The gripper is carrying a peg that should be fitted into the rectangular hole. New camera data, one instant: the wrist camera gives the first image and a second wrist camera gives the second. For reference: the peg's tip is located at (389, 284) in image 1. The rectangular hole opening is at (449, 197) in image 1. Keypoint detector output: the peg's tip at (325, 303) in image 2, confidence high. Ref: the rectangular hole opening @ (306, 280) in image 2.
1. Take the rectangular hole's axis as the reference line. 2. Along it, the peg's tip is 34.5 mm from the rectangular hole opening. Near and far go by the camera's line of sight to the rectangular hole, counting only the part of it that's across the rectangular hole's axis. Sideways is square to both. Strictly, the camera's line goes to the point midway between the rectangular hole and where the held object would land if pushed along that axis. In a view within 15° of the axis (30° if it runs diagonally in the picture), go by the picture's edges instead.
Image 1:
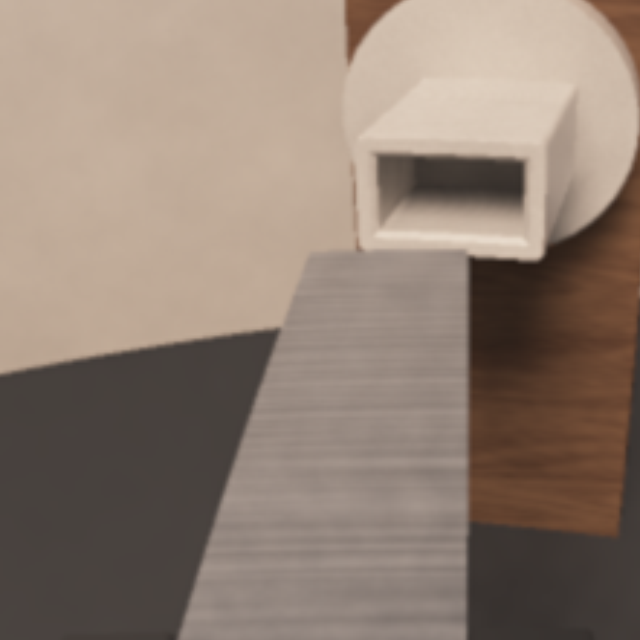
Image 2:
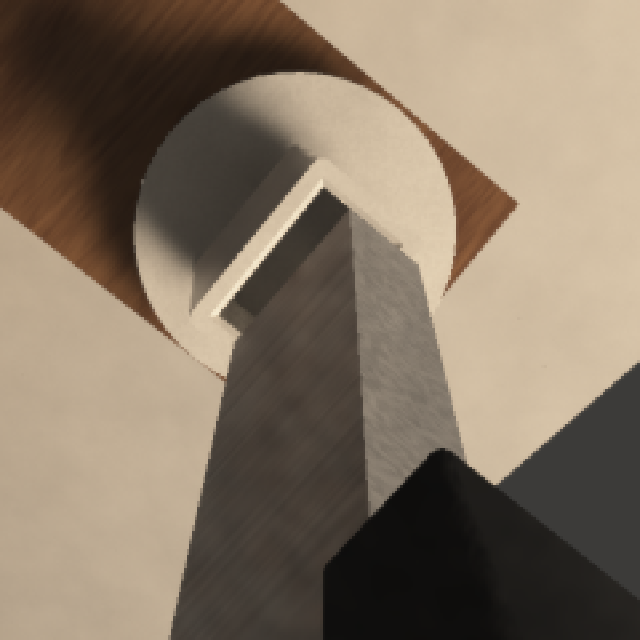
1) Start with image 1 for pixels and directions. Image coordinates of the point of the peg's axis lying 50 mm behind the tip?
(359, 463)

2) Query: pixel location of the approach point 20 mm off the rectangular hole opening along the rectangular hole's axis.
(422, 237)

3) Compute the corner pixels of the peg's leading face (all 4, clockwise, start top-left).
(309, 251), (467, 248), (467, 318), (314, 321)

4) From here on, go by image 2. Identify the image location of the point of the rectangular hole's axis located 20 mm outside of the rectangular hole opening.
(319, 303)

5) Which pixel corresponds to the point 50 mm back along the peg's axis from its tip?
(323, 502)

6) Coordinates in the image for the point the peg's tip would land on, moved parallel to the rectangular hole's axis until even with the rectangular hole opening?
(302, 264)

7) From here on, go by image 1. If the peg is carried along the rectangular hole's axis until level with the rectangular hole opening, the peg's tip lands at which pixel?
(440, 208)

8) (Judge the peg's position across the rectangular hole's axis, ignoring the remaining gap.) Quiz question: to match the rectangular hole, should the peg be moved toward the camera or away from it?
Toward it

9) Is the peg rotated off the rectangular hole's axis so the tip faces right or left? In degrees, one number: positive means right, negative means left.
-8.1

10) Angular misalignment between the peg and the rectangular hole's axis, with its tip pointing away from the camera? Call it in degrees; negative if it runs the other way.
6.4

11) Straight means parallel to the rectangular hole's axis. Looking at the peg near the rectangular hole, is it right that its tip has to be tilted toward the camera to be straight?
Yes

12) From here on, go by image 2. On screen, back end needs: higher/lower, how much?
Higher, 8.6°

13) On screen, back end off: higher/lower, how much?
Lower, 8.6°

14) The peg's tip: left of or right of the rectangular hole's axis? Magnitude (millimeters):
left, 1 mm
